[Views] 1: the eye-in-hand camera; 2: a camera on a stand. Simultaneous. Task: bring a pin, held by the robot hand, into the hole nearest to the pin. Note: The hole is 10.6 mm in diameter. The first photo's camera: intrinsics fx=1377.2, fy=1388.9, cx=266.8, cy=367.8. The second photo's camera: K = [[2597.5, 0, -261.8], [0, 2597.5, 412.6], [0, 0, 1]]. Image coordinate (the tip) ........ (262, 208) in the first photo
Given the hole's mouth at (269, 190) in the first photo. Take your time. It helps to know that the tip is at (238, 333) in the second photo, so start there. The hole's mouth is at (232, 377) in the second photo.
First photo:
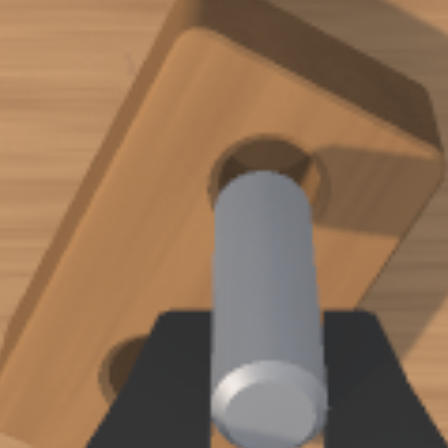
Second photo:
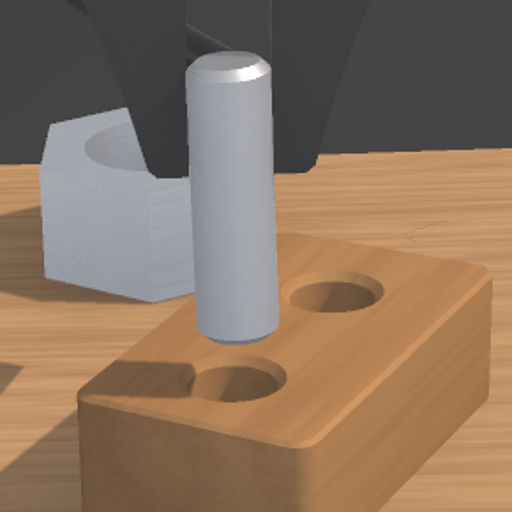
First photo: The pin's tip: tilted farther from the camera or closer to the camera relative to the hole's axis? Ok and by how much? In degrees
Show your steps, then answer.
If it were straight, the pin would be seen about 27° from end-on
It's seen about 30° from end-on
Its back end leans 30 - 27 = 3° farther from the camera, so its tip points closer to the camera
=> Closer, 3°

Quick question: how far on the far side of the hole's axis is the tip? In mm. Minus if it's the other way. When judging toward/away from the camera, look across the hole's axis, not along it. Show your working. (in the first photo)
The first photo: tip at (262, 208), hole at (269, 190)
The second photo: tip at (238, 333), hole at (232, 377)
Let g be the gap along the axis, d the offset away from the first photo's camera, and s the offset to the right in the first photo
s ≈ -0.7 mm
In the first photo it looks 1.8 mm out along the axis: 0.44 g + 0.9 d + 0.01 s = 1.8
In the second photo it looks 5.2 mm out along the axis: 0.89 g + 0.45 d - 0.01 s = 5.2
Solving: g = 6.4 mm, d = -1.1 mm
=> -1.1

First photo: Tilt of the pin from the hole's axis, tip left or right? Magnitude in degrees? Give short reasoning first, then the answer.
Tip at (262, 208)
30 mm back along its center line: (269, 393)
If it were straight, that would be at (261, 380)
The difference has a component of 7.6 px right
At about 12.35 px/mm, that's 7.6 / 12.35 = 0.6 mm
Its back end leans asin(0.6 / 30) = 1° that way, so its tip points left
=> Left, 1°

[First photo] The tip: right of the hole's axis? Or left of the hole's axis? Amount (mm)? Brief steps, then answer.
Tip at (262, 208), hole at (269, 190)
Gap along the axis ≈ 6.4 mm
Pushed straight in, it lands at (262, 180)
Its miss has a component of 7.2 px left
Scale that way ≈ 9.71 px/mm
Offset = 7.2 / 9.71 = 0.7 mm
=> Left, 0.7 mm
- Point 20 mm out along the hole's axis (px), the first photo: (270, 289)
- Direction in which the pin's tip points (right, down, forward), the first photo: [-0.02, -0.59, 0.81]
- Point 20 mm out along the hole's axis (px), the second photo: (229, 222)
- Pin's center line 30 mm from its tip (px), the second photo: (228, 87)
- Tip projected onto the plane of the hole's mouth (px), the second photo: (238, 382)
